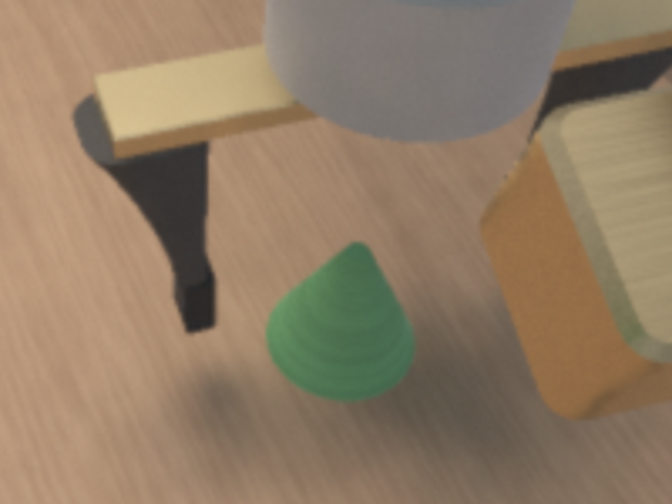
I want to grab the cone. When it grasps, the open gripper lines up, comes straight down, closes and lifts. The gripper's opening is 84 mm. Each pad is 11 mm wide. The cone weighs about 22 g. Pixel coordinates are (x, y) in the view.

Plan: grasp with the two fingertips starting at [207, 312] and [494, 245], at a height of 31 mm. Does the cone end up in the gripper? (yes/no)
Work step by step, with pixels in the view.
Way in: clear.
The fingers overlap it by 9 mm from their tips.
Width at the pads: 14 mm
Once gripped, the pads press on it about 25° from head-on.
Weight: about 22 g
Center of mass: [345, 314], 1 mm horizontally from the middle of where it's gripped
The pads can hold that.
Answer: yes
